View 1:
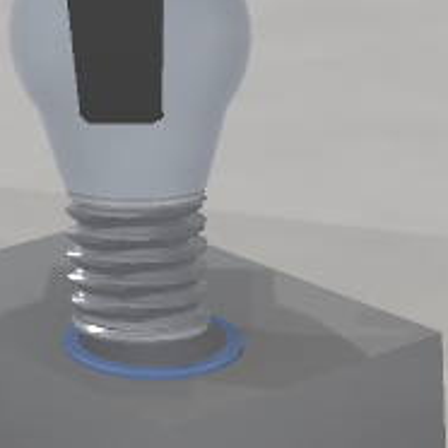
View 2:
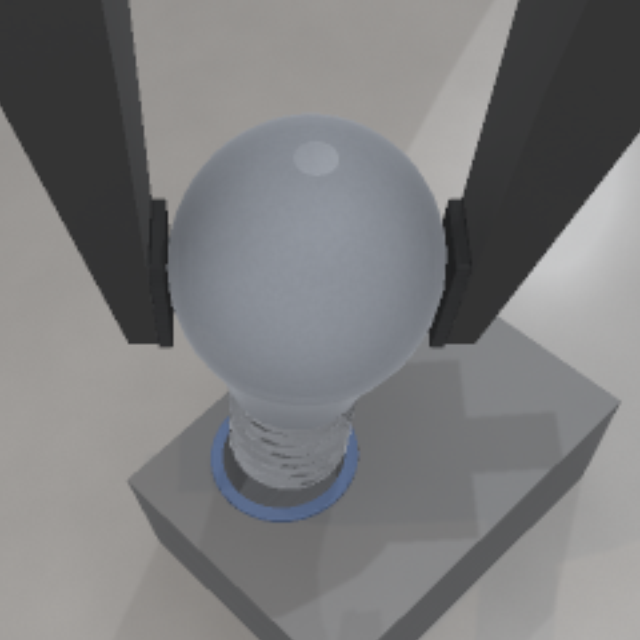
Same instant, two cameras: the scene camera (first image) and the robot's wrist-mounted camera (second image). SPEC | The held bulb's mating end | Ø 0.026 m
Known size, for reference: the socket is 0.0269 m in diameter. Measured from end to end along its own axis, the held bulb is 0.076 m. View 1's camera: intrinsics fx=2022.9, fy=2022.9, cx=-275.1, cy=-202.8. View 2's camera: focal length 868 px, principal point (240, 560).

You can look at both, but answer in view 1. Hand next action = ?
Swing the held bulb's rear end 7 degrees nearer to the camera, pivoting on its bottom. Shift the held bulb 2.0 mm to the right and 1.2 mm nearer to the camera. Then push it straight in.

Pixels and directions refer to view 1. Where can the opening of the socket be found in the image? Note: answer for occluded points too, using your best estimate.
(152, 337)

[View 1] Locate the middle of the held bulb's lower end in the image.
(140, 326)

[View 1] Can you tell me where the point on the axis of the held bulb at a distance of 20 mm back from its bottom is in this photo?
(136, 217)

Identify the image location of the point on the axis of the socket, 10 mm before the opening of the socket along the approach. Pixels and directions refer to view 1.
(149, 284)

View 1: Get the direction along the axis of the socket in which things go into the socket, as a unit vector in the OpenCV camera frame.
[0.07, 0.99, 0.12]

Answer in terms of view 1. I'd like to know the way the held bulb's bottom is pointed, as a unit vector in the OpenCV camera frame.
[0.04, 1.00, 0.00]

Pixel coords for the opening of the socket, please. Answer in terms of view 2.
(283, 452)

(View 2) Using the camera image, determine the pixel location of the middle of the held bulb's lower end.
(287, 440)

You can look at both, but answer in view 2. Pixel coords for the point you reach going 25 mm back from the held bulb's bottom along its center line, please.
(294, 373)

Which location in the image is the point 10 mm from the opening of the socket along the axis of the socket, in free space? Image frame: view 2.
(279, 428)

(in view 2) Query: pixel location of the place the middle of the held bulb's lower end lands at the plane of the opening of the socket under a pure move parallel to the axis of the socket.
(288, 443)

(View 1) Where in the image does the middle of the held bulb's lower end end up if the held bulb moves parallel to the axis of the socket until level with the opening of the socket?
(140, 334)
